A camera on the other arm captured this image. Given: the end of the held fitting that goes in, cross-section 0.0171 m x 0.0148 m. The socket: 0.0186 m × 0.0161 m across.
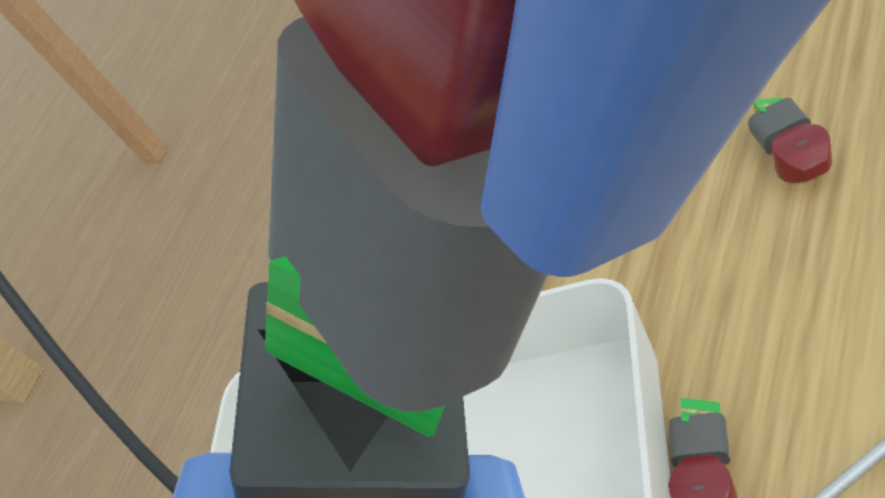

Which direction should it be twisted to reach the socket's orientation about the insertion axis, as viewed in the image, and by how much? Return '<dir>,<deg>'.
clockwise,31
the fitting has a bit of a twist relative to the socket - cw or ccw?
ccw
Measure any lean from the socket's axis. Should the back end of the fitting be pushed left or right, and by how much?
Left, 6°
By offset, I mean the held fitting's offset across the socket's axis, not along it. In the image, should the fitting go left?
Yes
